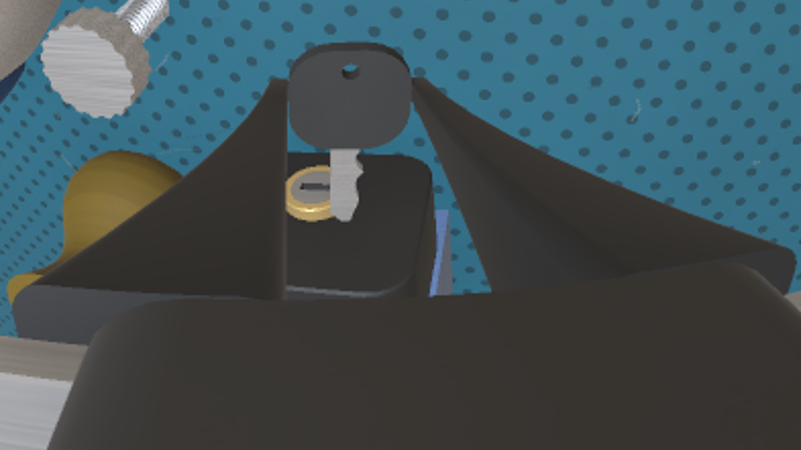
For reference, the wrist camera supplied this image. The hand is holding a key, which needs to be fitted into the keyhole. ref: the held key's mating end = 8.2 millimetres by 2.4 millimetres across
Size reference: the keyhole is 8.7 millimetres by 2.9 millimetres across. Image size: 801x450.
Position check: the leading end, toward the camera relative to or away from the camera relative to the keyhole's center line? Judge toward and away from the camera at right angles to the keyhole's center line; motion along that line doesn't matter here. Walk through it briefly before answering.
Leading end at (345, 217), keyhole at (315, 186)
Gap along the axis ≈ 0.4 mm
Pushed straight in, it lands at (345, 218)
Its miss has a component of 36.6 px toward the camera
Scale that way ≈ 2.42 px/mm
Offset = 36.6 / 2.42 = 15.1 mm
Answer: Toward
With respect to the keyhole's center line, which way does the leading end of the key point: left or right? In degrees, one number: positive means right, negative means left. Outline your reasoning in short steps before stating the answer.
Leading end at (345, 217)
50 mm back along its center line: (350, 57)
If it were straight, that would be at (314, 53)
The difference has a component of 33.9 px right
At about 4.54 px/mm, that's 33.9 / 4.54 = 7.5 mm
Its rear end leans asin(7.5 / 50) = 9° that way, so its leading end points left
Answer: -9
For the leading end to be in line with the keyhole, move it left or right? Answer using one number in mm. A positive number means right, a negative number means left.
-6.3
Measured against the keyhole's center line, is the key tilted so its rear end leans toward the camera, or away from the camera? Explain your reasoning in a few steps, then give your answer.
If it were straight, the key would be seen about 47° from end-on
It's seen about 44° from end-on
Its rear end leans 47 - 44 = 3° toward the camera, so its leading end points away from the camera
Answer: Toward
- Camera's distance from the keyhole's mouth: 19.3 cm
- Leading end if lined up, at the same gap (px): (315, 185)
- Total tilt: 9°
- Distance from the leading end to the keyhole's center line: 16.4 mm
